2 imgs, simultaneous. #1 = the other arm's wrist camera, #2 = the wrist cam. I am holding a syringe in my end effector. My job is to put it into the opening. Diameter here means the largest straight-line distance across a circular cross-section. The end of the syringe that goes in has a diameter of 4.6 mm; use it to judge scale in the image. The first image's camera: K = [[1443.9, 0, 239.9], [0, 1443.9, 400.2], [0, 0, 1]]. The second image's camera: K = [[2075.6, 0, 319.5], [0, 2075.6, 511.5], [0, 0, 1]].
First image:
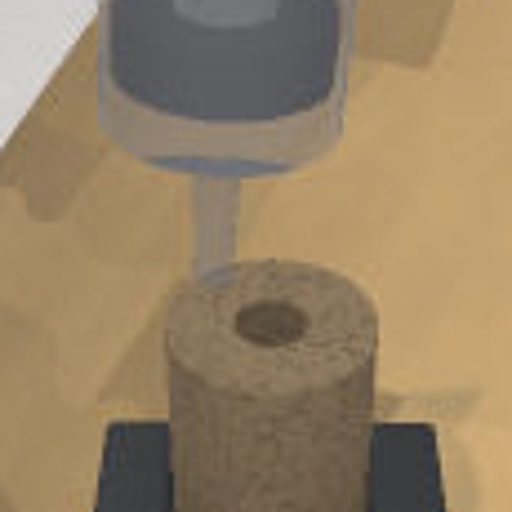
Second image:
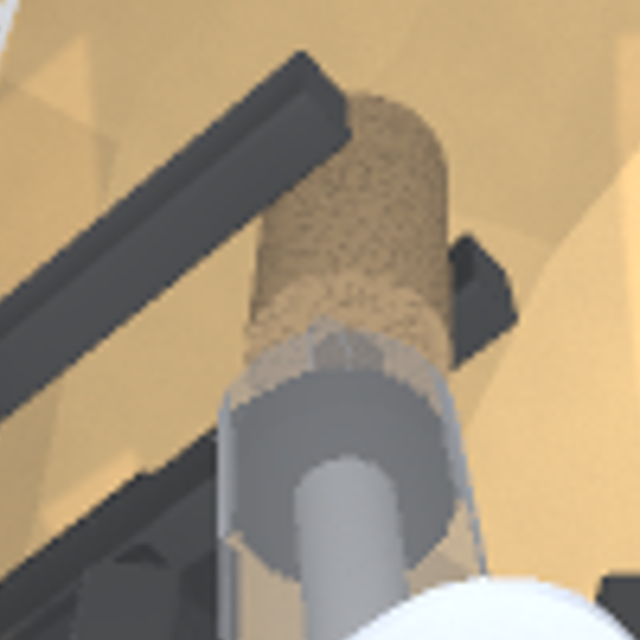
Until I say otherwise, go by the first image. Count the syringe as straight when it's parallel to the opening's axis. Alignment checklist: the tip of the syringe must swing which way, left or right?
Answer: right
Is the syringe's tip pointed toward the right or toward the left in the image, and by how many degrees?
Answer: Toward the left, 4°
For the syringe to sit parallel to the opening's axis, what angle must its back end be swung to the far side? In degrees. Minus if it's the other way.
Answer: -4
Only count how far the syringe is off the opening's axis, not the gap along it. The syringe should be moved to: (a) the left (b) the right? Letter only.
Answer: b
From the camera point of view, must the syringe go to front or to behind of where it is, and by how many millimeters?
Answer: To front, 2.3 mm
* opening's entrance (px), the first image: (271, 323)
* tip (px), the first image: (212, 278)
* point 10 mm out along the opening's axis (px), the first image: (272, 240)
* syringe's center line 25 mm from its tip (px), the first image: (224, 39)
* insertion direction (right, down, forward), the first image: [0.01, 0.74, 0.67]
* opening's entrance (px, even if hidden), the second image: (348, 361)
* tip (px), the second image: (325, 332)
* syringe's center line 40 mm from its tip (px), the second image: (354, 583)
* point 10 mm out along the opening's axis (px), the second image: (345, 416)
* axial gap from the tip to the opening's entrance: 3.8 mm
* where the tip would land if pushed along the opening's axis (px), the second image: (326, 311)
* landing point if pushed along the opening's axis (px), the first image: (212, 309)
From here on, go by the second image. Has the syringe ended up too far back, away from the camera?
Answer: No
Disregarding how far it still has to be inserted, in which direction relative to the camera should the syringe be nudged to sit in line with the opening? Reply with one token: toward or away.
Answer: away
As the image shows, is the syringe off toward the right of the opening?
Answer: No
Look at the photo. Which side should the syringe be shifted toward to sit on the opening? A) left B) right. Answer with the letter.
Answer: B
